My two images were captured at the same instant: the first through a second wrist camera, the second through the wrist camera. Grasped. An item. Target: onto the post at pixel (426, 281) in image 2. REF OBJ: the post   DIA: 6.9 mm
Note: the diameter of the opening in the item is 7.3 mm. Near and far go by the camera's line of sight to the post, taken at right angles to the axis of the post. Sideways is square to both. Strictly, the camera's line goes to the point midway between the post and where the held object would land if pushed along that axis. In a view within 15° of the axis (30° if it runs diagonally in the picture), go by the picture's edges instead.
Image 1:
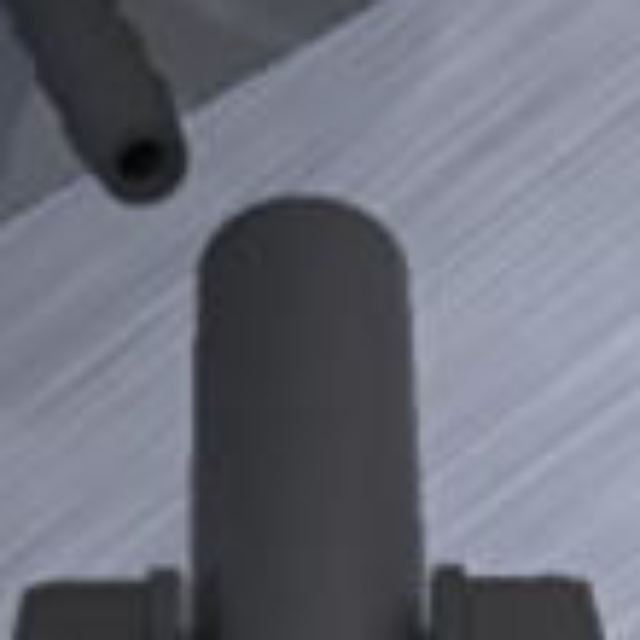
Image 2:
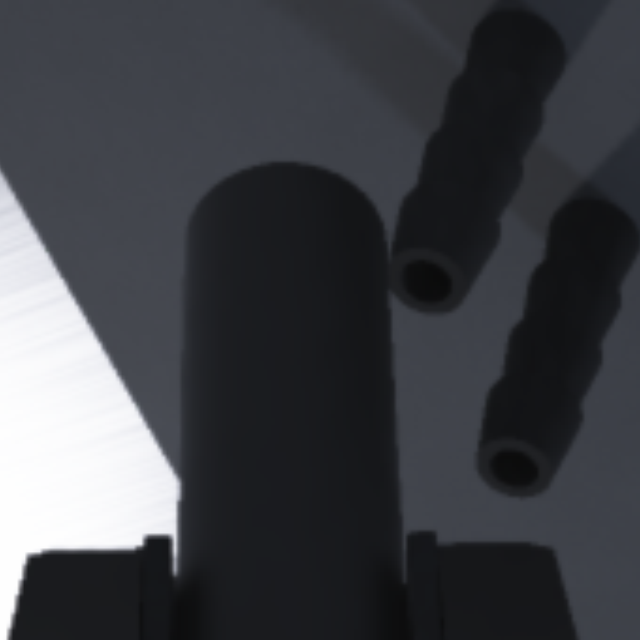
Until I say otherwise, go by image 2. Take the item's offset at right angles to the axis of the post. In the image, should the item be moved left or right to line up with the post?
Right

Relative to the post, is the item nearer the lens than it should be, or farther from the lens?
Nearer

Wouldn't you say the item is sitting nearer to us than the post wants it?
Yes

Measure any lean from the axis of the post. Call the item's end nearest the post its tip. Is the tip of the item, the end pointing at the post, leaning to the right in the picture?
No

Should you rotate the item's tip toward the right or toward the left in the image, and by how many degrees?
Toward the right, 15.0°

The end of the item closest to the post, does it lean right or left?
It leans left.

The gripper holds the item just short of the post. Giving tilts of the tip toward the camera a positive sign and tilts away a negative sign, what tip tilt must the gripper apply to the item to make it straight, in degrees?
+8.7°

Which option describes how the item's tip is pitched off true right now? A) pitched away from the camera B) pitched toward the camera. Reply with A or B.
A

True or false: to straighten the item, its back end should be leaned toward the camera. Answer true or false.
false
